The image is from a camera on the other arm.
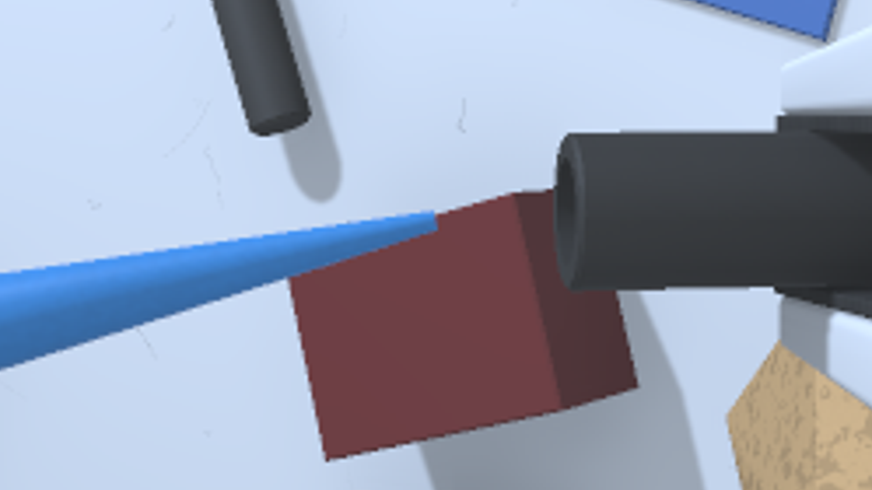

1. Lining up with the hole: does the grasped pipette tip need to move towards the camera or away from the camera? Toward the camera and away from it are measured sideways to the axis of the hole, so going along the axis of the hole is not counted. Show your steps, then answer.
Tip at (435, 220), hole at (566, 211)
Gap along the axis ≈ 11.8 mm
Pushed straight in, it lands at (594, 218)
Its miss has a component of 28.8 px towards the camera
Scale that way ≈ 2.35 px/mm
Offset = 28.8 / 2.35 = 12.3 mm
Answer: away
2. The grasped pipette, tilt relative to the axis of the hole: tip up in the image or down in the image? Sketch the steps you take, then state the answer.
Tip at (435, 220)
20 mm back along its center line: (161, 283)
If it were straight, that would be at (151, 223)
The difference has a component of 60.8 px down in the image
At about 14.11 px/mm, that's 60.8 / 14.11 = 4.3 mm
Its rear end leans asin(4.3 / 20) = 12° that way, so its tip points up in the image
Answer: up
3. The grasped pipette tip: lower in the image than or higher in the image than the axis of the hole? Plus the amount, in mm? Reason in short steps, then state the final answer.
Tip at (435, 220), hole at (566, 211)
Gap along the axis ≈ 11.8 mm
Pushed straight in, it lands at (594, 218)
Its miss has a component of 7.0 px down in the image
Scale that way ≈ 12.87 px/mm
Offset = 7.0 / 12.87 = 0.5 mm
Answer: 0.5 mm lower
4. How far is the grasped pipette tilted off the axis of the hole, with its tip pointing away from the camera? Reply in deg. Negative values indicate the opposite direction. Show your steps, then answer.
If it were straight, the grasped pipette would be seen about 84° from end-on
It's seen about 91° from end-on
Its rear end leans 91 - 84 = 7° away from the camera, so its tip points towards the camera
Answer: -7
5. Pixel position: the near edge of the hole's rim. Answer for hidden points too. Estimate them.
(575, 211)
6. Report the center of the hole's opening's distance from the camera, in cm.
14.3 cm
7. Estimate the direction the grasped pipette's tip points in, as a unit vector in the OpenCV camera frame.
[0.97, -0.22, 0.11]
